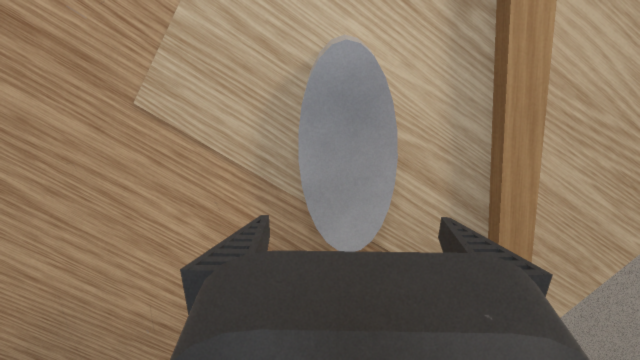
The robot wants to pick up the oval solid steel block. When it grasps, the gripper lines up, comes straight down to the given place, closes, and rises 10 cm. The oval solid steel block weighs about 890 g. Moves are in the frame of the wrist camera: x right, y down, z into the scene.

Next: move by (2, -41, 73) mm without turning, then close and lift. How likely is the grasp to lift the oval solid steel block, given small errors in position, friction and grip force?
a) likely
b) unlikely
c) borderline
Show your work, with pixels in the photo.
Open fingertips: (289, 140) and (405, 141)
Their height above the table: 4 mm
Way in: clear.
The fingers overlap it by 17 mm from their tips.
Width at the pads: 54 mm
Once gripped, the pads press on it head-on.
Weight: about 890 g
Center of mass: (347, 152), 5 mm horizontally from the middle of where it's gripped
The pads can hold that.
Answer: a

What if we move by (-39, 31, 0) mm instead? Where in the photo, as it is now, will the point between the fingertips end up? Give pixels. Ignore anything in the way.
(258, 303)

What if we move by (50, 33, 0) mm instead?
(479, 309)
